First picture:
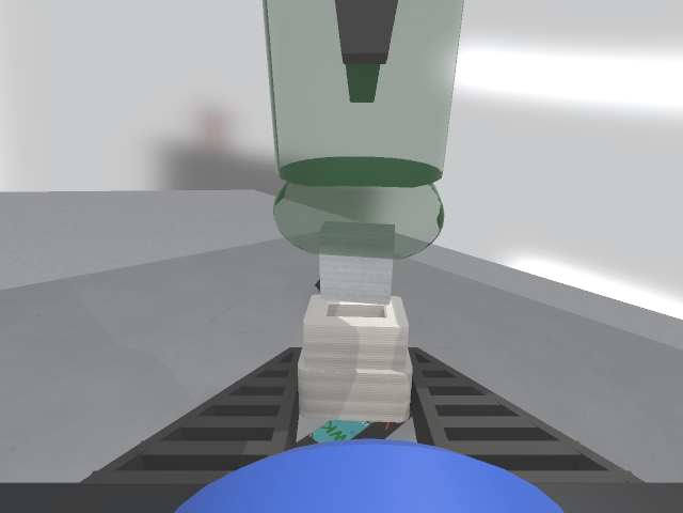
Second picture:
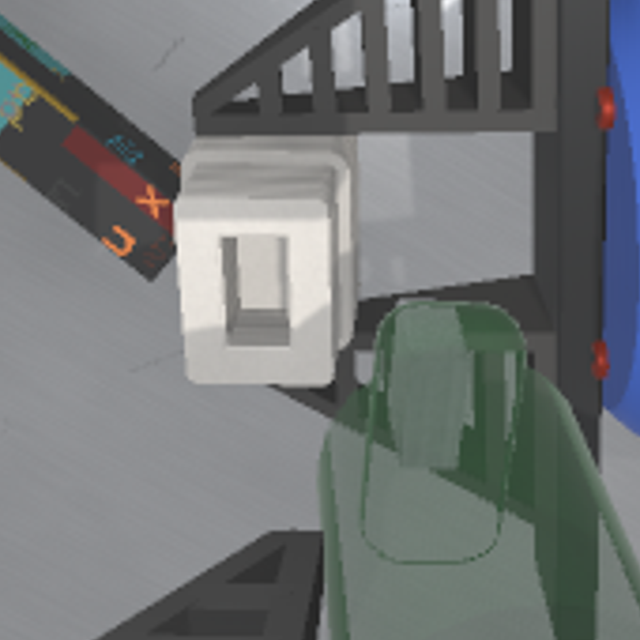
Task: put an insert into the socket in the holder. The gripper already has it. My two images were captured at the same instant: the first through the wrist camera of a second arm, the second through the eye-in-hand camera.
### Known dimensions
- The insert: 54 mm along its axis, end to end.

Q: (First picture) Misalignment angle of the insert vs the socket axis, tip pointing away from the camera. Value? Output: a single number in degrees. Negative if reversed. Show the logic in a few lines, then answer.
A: If it were straight, the insert would be seen about 67° from end-on
It's seen about 58° from end-on
Its rear end leans 67 - 58 = 9° closer to the camera, so its tip points farther from the camera
Answer: 9

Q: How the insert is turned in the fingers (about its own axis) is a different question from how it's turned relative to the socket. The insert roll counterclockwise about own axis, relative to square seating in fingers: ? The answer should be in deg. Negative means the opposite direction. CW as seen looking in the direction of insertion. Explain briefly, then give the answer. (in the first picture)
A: Across its tip, its midline runs from (325, 292) to (388, 297)
Square in the fingers, that would run from (324, 293) to (388, 295)
So it's rolled about 6° clockwise
Answer: -6

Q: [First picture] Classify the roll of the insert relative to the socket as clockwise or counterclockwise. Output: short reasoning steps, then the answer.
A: Across its tip, its midline runs from (325, 292) to (388, 297)
Matched to the socket, that would run from (324, 293) to (388, 295)
So it's rolled about 6° clockwise
Answer: Clockwise

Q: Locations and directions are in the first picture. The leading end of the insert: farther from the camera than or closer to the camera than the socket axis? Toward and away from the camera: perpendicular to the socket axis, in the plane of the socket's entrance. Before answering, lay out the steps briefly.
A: The first picture: tip at (356, 294), socket at (355, 309)
The second picture: tip at (418, 349), socket at (255, 294)
Let g be the gap along the axis, d the offset away from the first picture's camera, and s the offset to the right in the first picture
s ≈ 0.1 mm
In the first picture it looks 2.7 mm out along the axis: 0.9 g + 0.43 d = 2.7
In the second picture it looks 17.9 mm across the axis (right is positive): -0.95 d - 0.32 s = 17.9
Solving: g = 12.0 mm, d = -18.9 mm
Answer: Closer

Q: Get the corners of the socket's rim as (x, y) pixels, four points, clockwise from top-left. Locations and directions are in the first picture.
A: (328, 302), (383, 303), (385, 316), (326, 315)

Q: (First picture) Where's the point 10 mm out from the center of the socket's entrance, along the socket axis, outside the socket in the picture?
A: (356, 270)

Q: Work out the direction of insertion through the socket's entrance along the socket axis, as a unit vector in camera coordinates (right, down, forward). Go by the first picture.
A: [-0.01, 0.96, 0.29]

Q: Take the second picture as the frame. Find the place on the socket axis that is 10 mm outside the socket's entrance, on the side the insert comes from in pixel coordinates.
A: (241, 337)

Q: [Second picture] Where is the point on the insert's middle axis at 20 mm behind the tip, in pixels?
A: (445, 457)

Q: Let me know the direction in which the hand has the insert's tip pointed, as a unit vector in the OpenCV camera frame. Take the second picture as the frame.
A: [-0.15, -0.40, 0.90]

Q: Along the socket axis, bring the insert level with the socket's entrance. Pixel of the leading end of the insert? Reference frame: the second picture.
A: (421, 296)

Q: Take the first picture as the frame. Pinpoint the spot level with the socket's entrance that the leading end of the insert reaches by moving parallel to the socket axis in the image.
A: (355, 352)
